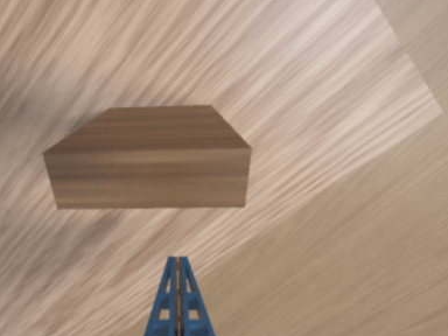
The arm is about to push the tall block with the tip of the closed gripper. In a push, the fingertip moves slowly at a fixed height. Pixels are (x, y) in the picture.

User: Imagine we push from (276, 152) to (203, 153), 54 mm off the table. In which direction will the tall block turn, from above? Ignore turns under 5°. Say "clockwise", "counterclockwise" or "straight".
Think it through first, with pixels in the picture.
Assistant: In the picture, it goes mostly left.
The center of mass is at (156, 142). Projected to the push's height, it's at (154, 150).
The push's line passes through the center of mass.
Pushing left, through the center of mass, slides it with almost no turn.
Answer: straight
